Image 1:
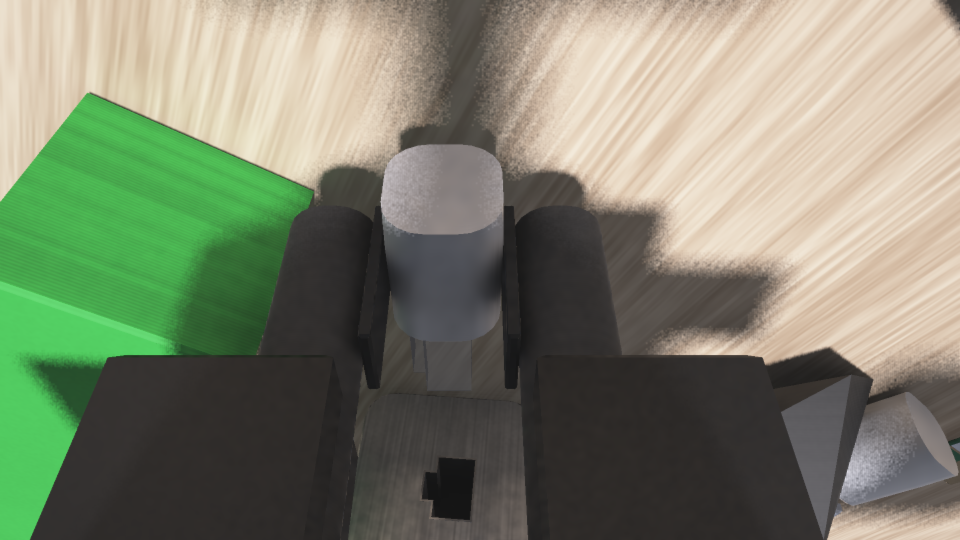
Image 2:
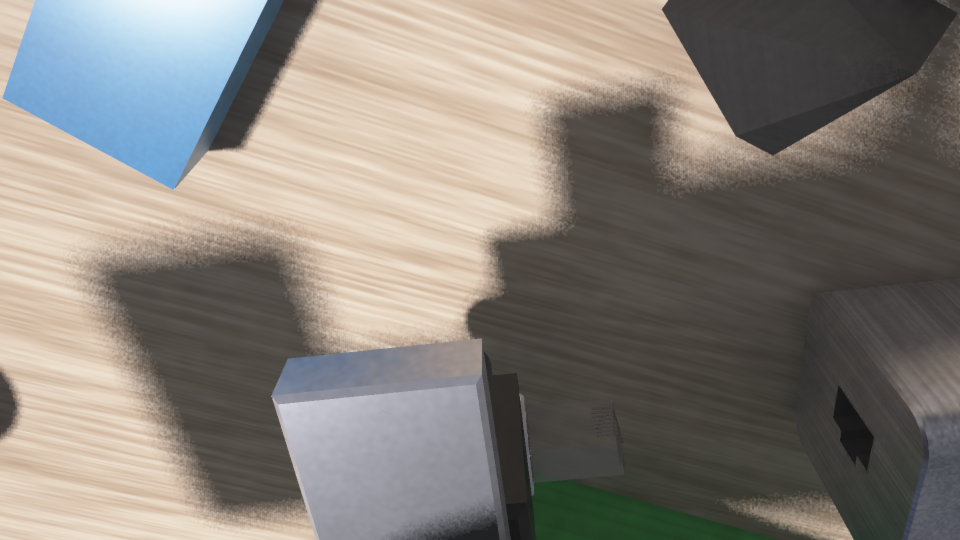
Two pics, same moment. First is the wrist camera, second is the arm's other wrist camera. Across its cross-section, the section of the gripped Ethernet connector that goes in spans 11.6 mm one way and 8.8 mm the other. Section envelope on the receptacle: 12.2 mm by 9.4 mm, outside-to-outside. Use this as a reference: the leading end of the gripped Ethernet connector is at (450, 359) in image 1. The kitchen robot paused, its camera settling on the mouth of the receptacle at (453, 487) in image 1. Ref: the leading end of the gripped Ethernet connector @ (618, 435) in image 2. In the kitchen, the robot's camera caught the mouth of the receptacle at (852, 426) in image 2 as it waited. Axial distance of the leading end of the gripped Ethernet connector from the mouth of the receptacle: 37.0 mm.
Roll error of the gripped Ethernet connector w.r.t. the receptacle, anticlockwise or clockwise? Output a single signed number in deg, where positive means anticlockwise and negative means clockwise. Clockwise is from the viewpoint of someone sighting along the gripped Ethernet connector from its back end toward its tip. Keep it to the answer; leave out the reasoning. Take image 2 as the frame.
5

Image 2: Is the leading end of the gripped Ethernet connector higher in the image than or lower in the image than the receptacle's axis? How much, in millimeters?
2.1 mm higher

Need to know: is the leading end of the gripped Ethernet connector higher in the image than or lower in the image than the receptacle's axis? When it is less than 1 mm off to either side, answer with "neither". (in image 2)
Higher

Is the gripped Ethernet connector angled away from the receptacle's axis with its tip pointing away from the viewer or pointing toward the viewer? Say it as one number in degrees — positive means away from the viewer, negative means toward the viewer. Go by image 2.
0

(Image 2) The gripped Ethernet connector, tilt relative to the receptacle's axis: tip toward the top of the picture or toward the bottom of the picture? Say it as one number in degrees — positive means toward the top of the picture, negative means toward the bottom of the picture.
0

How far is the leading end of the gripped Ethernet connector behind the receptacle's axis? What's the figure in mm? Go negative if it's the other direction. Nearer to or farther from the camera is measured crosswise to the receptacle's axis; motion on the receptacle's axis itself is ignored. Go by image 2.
2.2

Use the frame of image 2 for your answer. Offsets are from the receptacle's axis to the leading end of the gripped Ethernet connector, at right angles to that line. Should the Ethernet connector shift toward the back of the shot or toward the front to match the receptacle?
Toward the front
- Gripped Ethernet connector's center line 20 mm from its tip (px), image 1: (446, 271)
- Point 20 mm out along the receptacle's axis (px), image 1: (451, 433)
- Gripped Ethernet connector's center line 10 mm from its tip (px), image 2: (558, 441)
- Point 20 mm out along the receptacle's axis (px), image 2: (726, 438)
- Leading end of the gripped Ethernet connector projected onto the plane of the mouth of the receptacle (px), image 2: (844, 413)
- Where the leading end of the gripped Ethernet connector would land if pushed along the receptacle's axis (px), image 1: (455, 472)

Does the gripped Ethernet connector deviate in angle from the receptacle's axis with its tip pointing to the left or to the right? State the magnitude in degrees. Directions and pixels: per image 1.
0°
